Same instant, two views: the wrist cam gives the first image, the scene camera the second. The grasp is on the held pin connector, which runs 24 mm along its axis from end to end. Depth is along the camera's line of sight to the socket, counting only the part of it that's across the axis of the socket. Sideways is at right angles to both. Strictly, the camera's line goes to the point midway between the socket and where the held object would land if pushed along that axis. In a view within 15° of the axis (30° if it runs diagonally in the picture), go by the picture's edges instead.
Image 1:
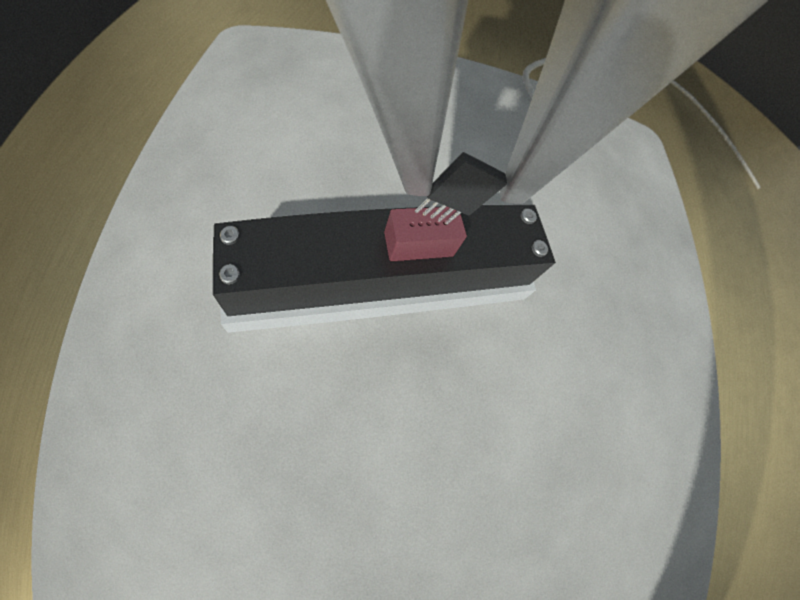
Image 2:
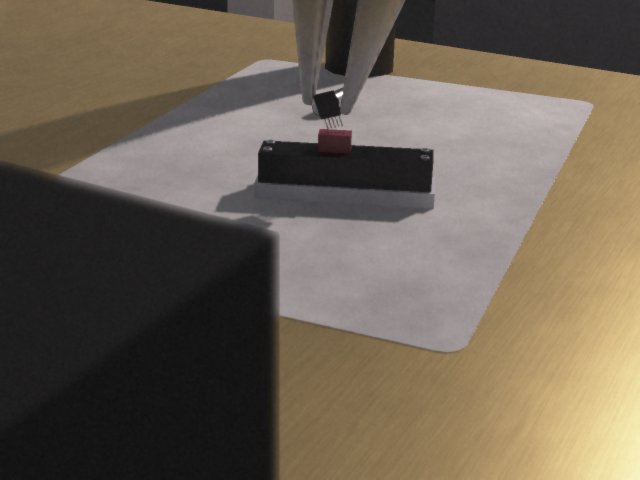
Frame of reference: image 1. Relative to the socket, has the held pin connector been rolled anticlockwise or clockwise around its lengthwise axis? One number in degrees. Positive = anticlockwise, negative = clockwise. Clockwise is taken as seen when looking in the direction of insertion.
-12
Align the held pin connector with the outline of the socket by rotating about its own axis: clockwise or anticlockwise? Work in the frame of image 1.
anticlockwise
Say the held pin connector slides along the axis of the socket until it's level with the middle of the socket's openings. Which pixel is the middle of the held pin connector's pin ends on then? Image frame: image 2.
(335, 132)
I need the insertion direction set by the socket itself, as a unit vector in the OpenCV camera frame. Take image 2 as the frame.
[-0.02, 0.90, 0.44]
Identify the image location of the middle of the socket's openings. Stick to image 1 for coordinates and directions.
(429, 223)
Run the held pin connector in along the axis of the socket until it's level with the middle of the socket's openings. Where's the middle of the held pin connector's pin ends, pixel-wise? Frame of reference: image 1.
(428, 223)
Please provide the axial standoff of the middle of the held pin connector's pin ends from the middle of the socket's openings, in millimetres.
3.4 mm
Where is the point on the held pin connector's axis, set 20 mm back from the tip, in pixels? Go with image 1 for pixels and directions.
(476, 176)
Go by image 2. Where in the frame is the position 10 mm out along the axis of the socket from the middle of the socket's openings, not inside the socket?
(335, 117)
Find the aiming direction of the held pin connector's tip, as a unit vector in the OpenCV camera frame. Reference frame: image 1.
[-0.48, 0.38, 0.79]
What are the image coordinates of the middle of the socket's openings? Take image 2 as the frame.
(335, 132)
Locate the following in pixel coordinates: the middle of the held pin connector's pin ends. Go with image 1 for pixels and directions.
(431, 217)
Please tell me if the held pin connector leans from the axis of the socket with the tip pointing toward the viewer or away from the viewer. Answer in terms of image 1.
toward
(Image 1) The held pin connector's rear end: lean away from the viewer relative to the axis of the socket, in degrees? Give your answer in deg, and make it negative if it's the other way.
12
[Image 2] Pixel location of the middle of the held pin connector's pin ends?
(335, 127)
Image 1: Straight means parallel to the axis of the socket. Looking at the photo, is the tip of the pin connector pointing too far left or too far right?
It's pointing too far left.
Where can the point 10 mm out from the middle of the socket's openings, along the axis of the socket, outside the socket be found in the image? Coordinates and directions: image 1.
(438, 204)
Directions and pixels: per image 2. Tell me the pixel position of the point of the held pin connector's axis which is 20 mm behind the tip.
(325, 98)
